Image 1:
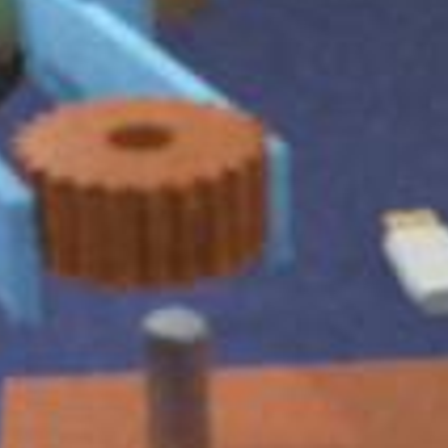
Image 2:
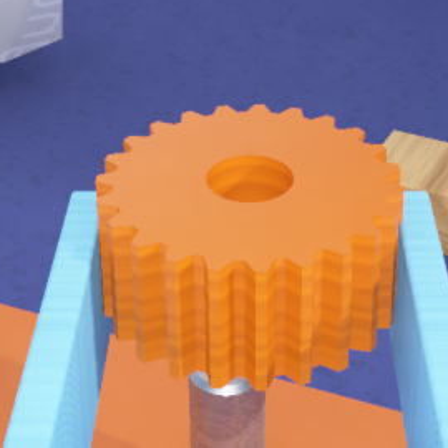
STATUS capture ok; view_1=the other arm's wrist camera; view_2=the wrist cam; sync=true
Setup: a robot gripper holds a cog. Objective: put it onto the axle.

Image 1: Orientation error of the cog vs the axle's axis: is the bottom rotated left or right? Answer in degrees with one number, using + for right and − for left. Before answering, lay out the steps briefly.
Bottom at [145, 236]
10 mm back along its center line: [143, 177]
If it were straight, that would be at [143, 177]
The difference has a component of 0.0 px left
At about 6.57 px/mm, that's 0.0 / 6.57 = 0.0 mm
Its top leans asin(0.0 / 10) = 0° that way
Answer: 0

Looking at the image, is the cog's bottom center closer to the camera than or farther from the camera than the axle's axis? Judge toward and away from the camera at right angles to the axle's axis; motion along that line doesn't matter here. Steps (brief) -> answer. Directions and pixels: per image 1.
Image 1: bottom at [145, 236], axle at [174, 321]
Image 2: bottom at [250, 286], axle at [226, 362]
Let g be the gap along the axis, d the offset away from image 1's camera, and s the offset to the right in image 1
s ≈ -4.0 mm
In image 1 it looks 13.5 mm out along the axis: 0.88 g + 0.48 d = 13.5
In image 2 it looks 9.4 mm out along the axis: 0.76 g - 0.59 d + 0.27 s = 9.4
Solving: g = 14.7 mm, d = 1.2 mm
Answer: Farther

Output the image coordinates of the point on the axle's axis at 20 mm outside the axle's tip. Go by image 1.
[170, 208]

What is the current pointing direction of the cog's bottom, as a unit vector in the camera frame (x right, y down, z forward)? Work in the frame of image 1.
[0.00, 0.85, 0.52]

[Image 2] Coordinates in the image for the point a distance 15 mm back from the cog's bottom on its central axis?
[249, 188]

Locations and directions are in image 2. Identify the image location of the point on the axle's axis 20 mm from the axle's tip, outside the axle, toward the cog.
[225, 241]

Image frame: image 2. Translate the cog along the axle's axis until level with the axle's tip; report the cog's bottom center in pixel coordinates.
[250, 375]

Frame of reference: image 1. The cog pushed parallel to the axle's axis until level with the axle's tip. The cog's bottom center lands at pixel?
[149, 319]
